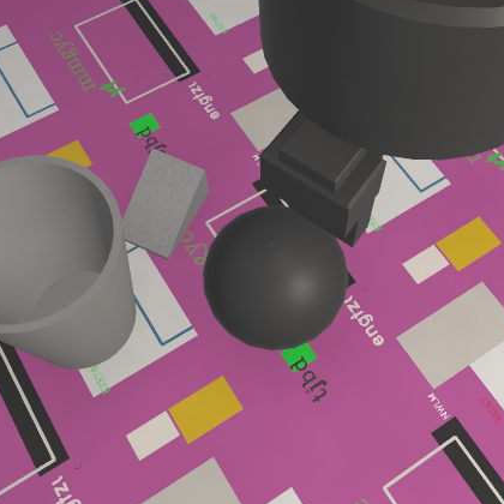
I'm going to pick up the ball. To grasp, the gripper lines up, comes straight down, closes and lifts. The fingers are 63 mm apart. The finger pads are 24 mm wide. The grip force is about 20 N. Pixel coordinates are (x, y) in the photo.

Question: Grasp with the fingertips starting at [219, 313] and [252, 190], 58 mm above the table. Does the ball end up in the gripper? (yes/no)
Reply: no
